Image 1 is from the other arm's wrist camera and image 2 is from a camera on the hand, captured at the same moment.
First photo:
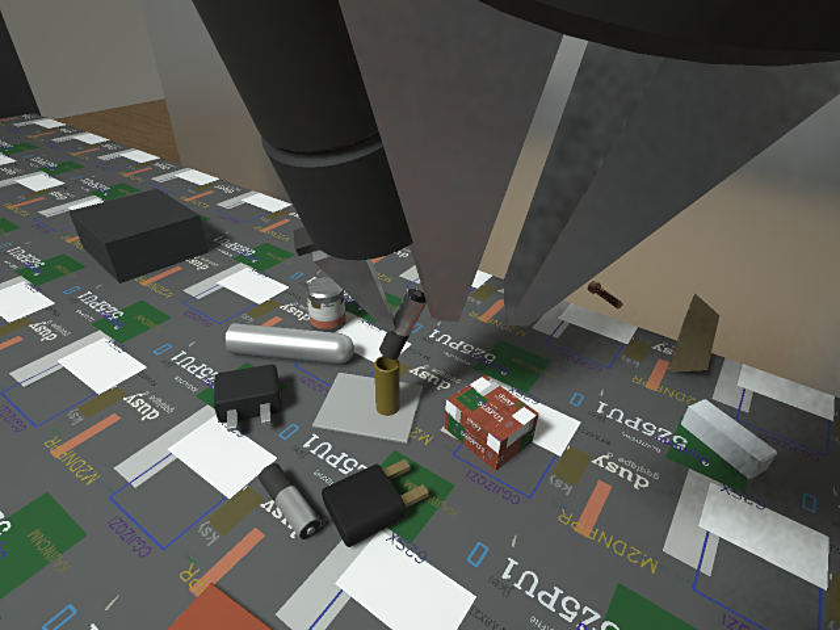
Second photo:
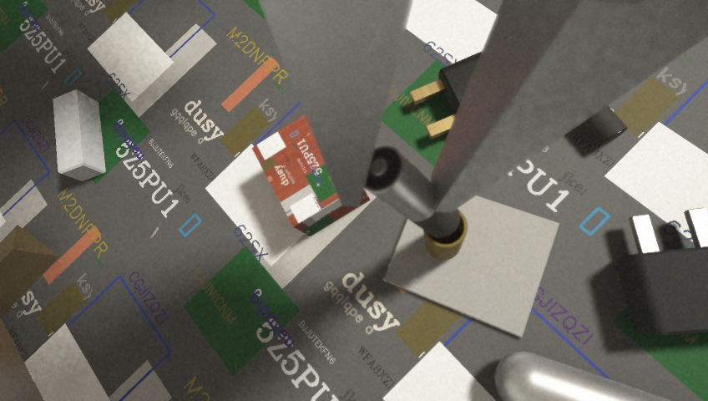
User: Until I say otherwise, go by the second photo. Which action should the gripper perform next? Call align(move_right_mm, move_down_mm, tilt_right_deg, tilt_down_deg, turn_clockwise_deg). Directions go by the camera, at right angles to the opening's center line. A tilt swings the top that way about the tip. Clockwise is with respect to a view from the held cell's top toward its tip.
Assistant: align(1.4, 0.6, 20, 6, 0)

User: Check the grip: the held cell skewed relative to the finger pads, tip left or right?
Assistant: right
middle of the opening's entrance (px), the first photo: (387, 362)
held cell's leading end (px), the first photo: (389, 352)
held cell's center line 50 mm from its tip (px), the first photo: (417, 295)
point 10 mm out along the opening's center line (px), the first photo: (386, 351)
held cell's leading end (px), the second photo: (441, 219)
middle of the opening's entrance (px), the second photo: (445, 226)
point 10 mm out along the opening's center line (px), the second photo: (445, 220)
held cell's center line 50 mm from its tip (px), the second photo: (380, 168)
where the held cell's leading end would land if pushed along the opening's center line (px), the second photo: (441, 224)
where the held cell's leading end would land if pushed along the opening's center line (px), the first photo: (389, 363)
